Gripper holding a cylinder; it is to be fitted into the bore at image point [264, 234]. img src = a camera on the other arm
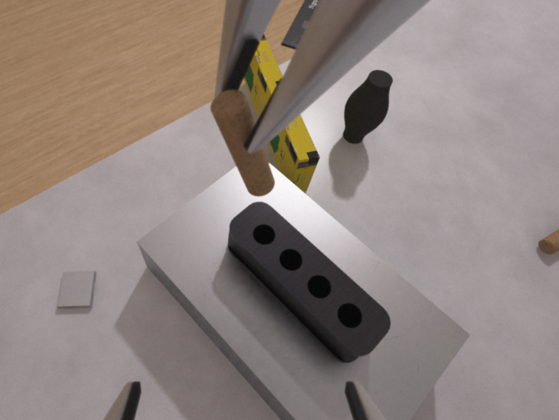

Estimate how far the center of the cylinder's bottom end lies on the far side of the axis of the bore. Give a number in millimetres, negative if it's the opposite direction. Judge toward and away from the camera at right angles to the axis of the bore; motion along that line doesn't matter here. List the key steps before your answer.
Tip at x=261, y=185, bore at x=264, y=234
Gap along the axis ≈ 66.2 mm
Pushed straight in, it lands at x=249, y=244
Its miss has a component of 13.5 px toward the camera
Scale that way ≈ 1.51 px/mm
Offset = 13.5 / 1.51 = 8.9 mm
Final answer: -8.9
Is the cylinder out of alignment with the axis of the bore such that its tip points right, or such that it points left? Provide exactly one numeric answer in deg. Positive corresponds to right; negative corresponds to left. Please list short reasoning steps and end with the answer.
Tip at x=261, y=185
50 mm back along its center line: x=229, y=106
If it were straight, that would be at x=276, y=107
The difference has a component of 46.9 px left
At about 2.88 px/mm, that's 46.9 / 2.88 = 16.3 mm
Its top leans asin(16.3 / 50) = 19° that way, so its tip points right
Final answer: 19
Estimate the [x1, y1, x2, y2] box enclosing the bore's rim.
[253, 224, 275, 244]
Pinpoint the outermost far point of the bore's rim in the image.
x=266, y=224
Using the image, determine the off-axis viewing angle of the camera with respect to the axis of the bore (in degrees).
26°
